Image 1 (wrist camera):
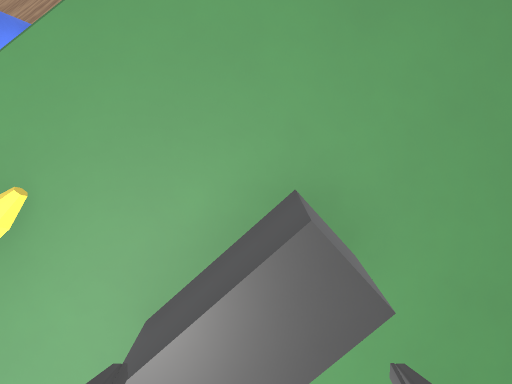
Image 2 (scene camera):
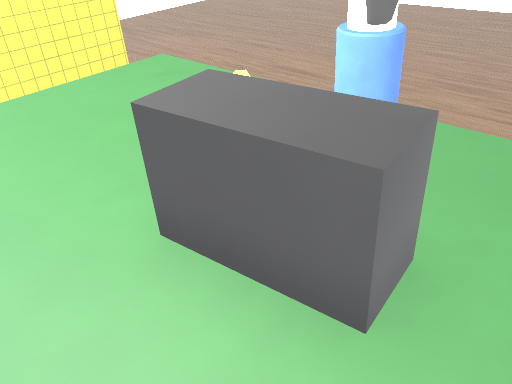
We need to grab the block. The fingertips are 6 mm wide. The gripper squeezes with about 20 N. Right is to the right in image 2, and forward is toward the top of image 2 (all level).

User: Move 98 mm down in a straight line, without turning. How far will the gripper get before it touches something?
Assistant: About 46 mm
